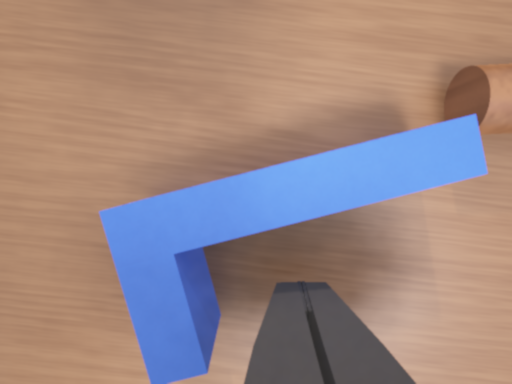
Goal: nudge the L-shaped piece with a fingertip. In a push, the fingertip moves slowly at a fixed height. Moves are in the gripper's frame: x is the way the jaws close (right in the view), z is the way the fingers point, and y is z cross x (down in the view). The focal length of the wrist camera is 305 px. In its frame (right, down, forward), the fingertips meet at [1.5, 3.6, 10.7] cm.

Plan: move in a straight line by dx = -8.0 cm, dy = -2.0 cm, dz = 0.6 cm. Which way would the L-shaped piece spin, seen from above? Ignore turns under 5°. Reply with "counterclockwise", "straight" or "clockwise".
clockwise

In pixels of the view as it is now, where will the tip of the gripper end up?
[67, 238]

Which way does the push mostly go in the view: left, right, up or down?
left

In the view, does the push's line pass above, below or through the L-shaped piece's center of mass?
Below it

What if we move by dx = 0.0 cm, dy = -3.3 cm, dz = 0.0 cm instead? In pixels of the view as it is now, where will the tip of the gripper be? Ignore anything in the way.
[305, 206]
